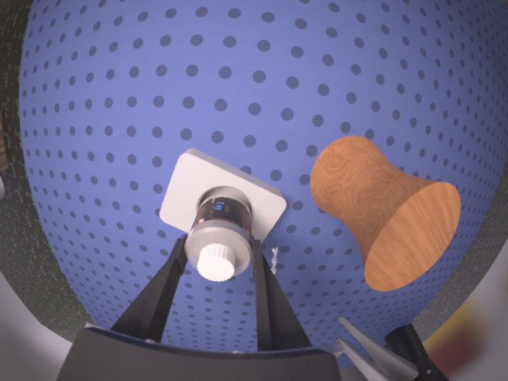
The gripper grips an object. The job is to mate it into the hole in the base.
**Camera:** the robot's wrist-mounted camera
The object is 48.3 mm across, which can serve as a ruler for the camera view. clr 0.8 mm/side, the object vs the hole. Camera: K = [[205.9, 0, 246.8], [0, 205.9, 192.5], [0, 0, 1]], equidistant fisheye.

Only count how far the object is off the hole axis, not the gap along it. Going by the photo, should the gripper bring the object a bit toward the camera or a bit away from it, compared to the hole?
A bit toward the camera, 3 mm.
